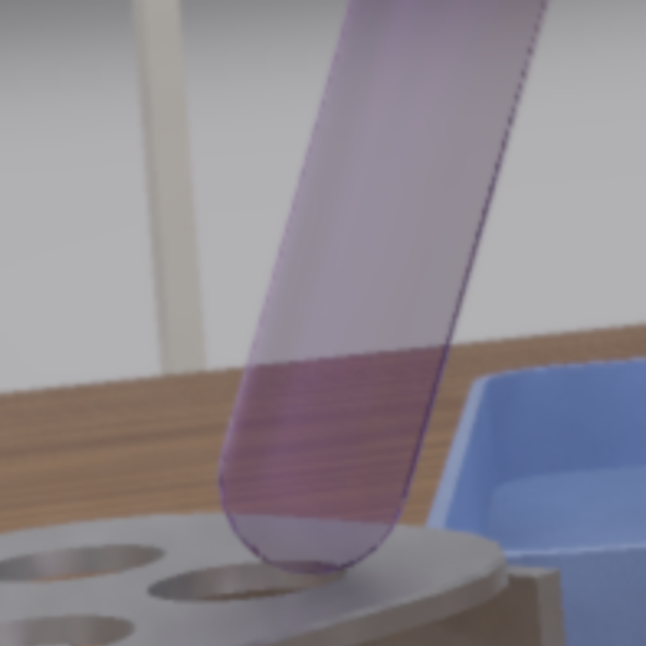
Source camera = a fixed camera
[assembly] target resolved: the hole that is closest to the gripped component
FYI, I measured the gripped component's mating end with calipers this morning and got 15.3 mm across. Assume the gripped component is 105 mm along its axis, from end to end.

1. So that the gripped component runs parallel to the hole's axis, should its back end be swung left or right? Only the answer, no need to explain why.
left
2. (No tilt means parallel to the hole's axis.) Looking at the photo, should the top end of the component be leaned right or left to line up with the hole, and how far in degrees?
Left, 20°
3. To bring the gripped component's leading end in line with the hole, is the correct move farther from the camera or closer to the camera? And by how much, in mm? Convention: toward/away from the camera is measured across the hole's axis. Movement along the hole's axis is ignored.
0.1 mm closer
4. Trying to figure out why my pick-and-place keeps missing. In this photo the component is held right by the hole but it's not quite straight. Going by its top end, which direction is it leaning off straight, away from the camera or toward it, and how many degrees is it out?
Toward the camera, 6°
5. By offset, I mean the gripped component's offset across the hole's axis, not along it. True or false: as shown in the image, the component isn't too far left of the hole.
True
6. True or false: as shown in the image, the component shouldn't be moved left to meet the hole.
False
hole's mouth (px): (247, 580)
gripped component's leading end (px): (288, 566)
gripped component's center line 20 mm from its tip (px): (355, 328)
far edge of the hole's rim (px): (246, 562)
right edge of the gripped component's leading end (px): (306, 571)
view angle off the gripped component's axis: 75 deg
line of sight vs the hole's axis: 80 deg
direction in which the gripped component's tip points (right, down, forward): [-0.27, 0.96, 0.03]
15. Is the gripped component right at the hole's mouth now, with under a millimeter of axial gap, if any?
yes
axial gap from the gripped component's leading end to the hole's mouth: 0.7 mm
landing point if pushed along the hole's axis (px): (288, 576)
